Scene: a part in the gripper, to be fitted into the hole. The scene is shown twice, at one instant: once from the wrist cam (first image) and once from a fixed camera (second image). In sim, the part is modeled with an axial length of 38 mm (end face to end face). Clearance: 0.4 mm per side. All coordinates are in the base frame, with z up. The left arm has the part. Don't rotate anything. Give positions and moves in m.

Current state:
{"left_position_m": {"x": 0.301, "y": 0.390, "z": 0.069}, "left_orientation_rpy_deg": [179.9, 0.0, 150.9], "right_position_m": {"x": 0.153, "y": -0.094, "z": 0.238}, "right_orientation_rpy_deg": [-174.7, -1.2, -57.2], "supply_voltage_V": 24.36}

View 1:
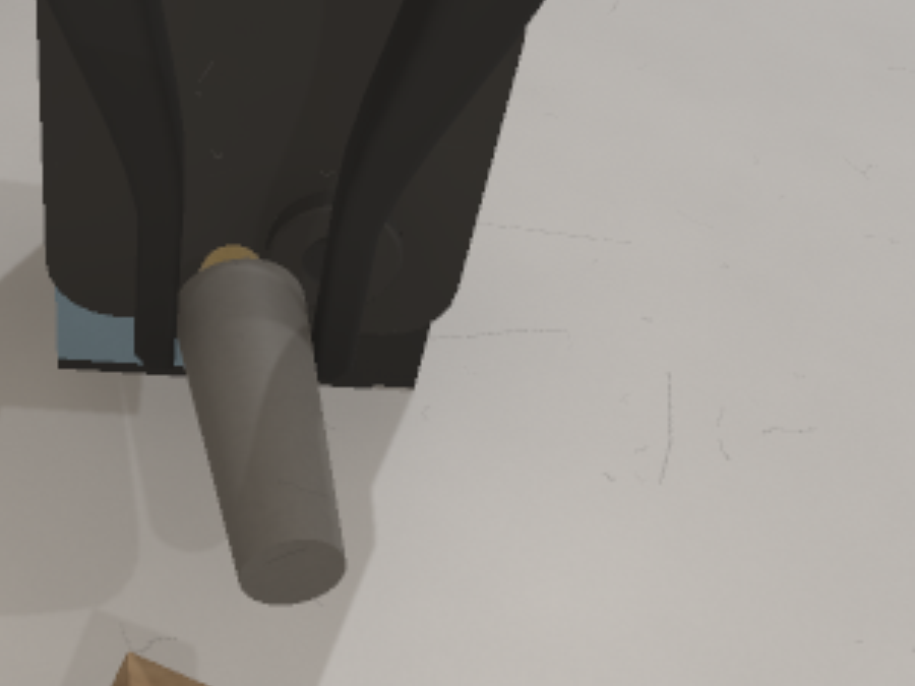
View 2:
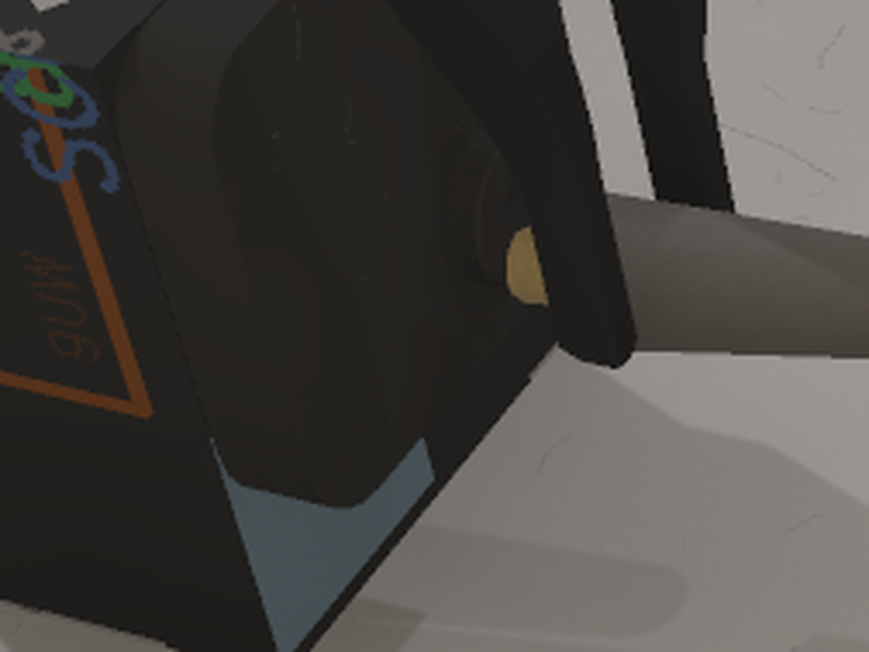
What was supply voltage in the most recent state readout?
24.36 V
